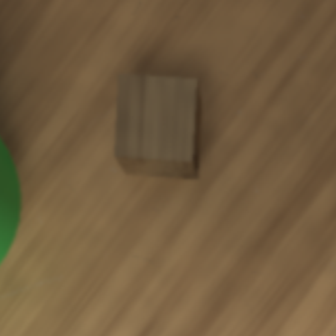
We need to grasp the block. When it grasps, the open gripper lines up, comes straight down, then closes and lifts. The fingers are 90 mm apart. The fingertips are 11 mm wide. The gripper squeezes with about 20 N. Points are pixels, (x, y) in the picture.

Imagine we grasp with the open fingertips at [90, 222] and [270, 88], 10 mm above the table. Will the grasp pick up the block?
No.
